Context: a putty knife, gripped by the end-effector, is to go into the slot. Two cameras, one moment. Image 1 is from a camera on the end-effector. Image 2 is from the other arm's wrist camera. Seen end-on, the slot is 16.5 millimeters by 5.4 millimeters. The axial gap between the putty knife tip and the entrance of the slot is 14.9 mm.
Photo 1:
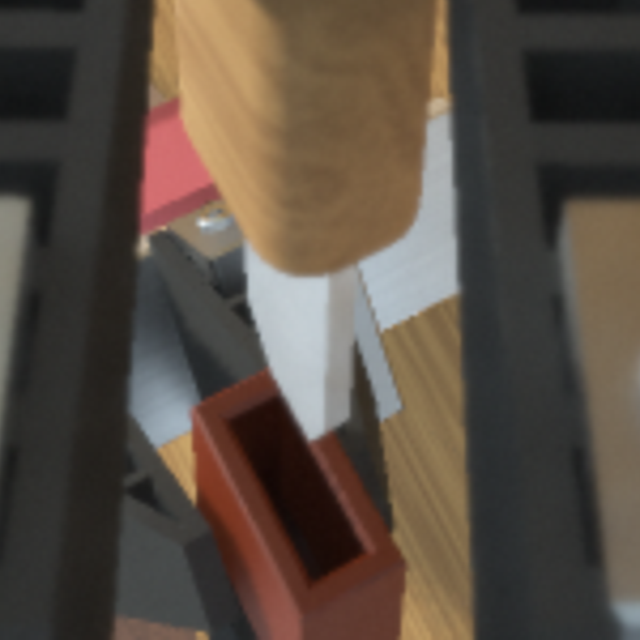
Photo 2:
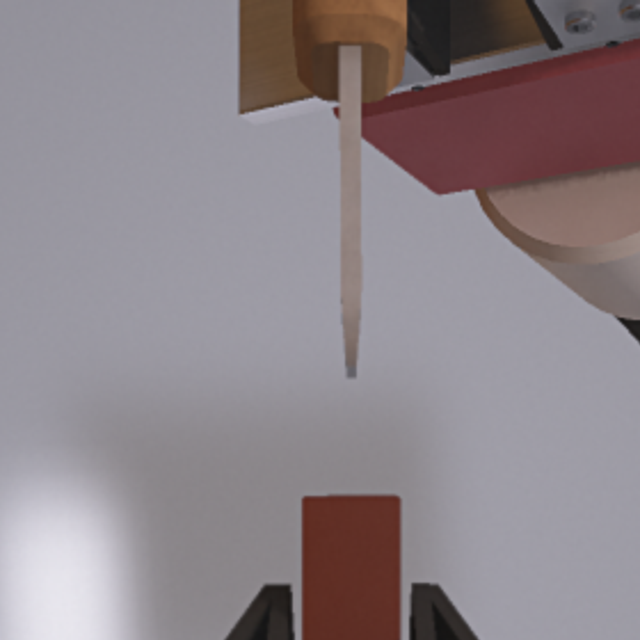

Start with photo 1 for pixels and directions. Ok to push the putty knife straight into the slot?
Yes. It's lined up and straight, so slide it straight in.

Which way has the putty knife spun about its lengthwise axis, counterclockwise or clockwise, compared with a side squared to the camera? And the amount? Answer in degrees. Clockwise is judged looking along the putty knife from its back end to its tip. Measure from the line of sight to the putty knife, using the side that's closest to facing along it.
29 deg counterclockwise
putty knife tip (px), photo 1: (296, 402)
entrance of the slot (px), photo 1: (295, 481)
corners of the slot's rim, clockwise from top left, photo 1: (227, 416), (279, 389), (367, 549), (312, 580)
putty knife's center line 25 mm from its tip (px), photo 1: (298, 242)
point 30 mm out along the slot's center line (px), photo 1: (297, 307)
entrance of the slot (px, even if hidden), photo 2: (351, 499)
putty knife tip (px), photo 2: (351, 372)
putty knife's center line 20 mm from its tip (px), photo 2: (350, 201)
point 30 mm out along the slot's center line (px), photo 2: (350, 242)
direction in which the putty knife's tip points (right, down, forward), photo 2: [0.00, 1.00, 0.00]
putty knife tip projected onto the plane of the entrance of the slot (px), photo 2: (351, 499)
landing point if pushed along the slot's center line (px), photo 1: (295, 483)
